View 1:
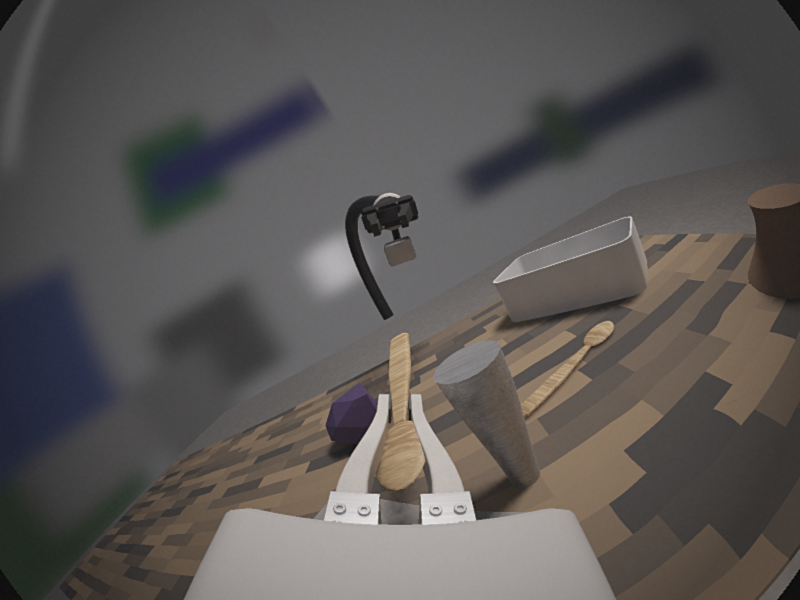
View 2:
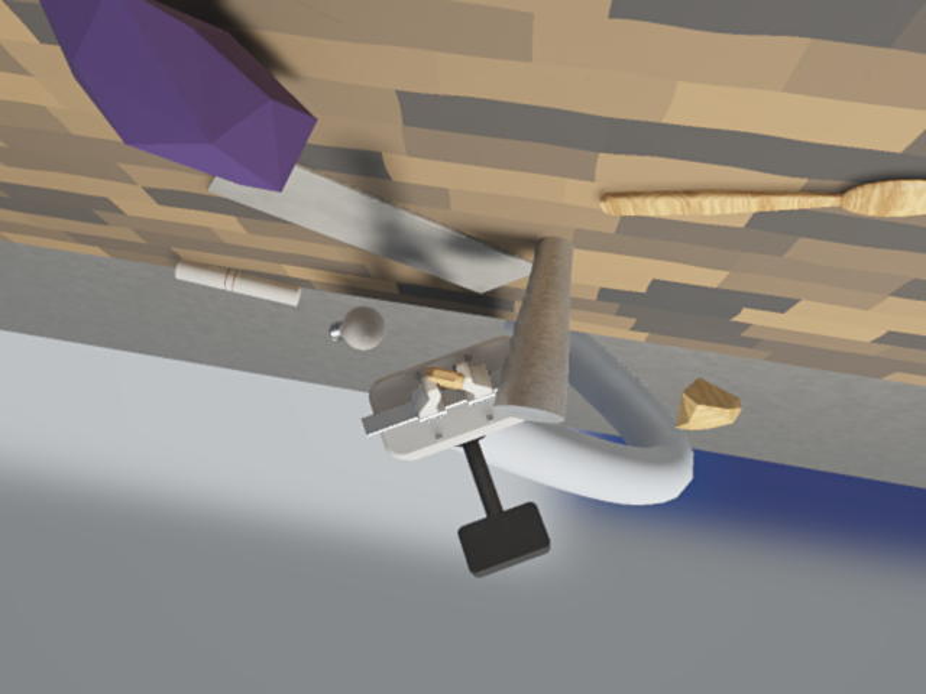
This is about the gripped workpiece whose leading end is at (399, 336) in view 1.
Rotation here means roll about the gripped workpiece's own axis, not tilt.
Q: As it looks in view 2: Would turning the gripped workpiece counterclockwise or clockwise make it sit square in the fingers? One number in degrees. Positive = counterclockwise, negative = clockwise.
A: +32
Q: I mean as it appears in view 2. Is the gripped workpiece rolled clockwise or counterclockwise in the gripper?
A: clockwise
